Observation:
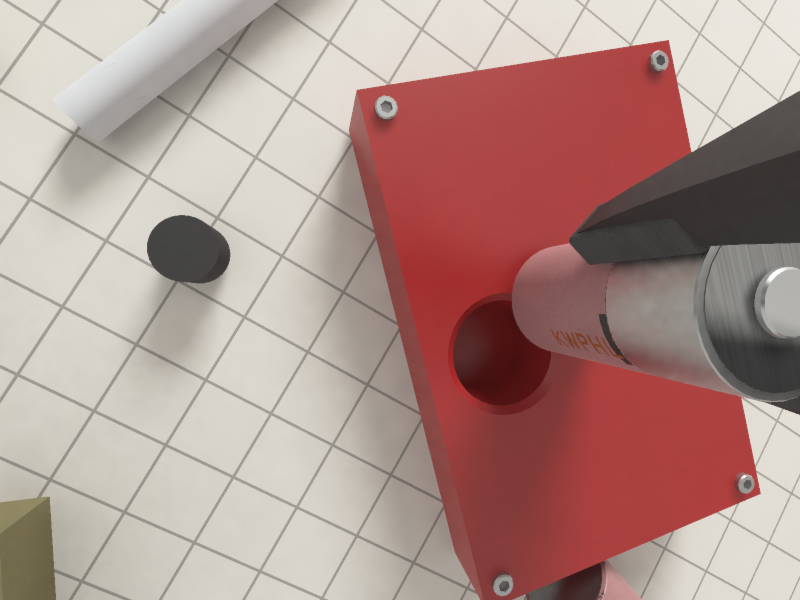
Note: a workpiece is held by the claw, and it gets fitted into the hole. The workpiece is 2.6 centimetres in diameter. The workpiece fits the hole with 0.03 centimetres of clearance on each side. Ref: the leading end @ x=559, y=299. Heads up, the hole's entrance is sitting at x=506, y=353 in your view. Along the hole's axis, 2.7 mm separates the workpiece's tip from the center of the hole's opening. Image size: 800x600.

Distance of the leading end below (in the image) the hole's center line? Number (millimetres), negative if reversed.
-15
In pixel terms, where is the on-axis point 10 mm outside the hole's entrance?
x=526, y=360
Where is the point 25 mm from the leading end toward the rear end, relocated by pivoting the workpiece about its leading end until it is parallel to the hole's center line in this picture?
x=635, y=300
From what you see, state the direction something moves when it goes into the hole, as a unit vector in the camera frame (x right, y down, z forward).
[-0.20, -0.01, 0.98]
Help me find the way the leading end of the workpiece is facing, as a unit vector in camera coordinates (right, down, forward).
[-0.20, -0.01, 0.98]
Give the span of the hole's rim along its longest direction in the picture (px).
108
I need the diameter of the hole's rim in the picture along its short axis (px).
99
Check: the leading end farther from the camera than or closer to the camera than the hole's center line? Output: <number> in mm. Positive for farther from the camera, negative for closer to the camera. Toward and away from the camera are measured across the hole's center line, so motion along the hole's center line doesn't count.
11
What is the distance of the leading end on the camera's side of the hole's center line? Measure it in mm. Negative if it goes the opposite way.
-11
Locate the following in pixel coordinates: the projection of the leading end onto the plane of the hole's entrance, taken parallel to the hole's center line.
x=553, y=299
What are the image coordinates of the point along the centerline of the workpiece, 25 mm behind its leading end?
x=635, y=300
